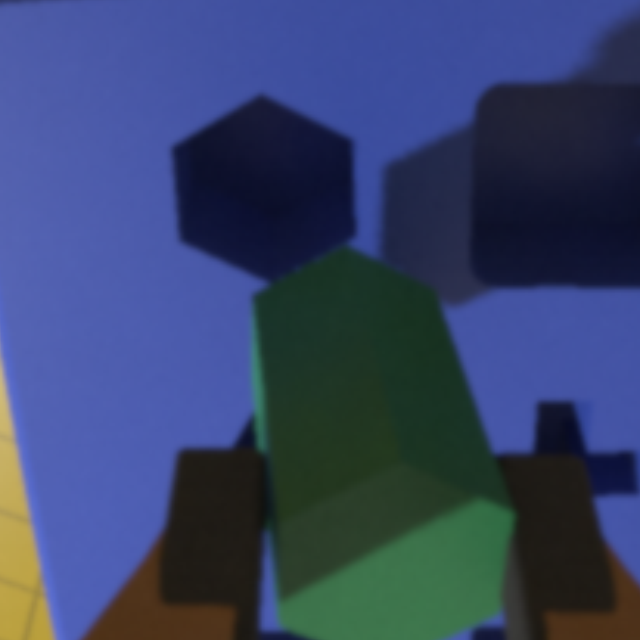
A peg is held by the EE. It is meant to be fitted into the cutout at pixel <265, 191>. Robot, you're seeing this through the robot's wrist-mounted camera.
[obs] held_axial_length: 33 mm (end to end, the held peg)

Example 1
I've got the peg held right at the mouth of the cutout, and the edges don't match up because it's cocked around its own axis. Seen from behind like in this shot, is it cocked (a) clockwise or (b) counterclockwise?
a
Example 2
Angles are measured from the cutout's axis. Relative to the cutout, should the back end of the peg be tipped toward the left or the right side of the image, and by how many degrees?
Toward the left side, 5 degrees
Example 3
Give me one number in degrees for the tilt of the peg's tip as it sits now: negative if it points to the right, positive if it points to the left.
+5°
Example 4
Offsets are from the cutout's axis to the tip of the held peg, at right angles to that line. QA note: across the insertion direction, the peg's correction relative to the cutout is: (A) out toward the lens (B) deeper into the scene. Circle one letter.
A
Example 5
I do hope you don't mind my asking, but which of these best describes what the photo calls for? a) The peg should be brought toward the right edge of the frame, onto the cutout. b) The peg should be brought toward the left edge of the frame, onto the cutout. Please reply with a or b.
b
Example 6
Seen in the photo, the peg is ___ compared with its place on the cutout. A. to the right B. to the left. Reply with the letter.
A
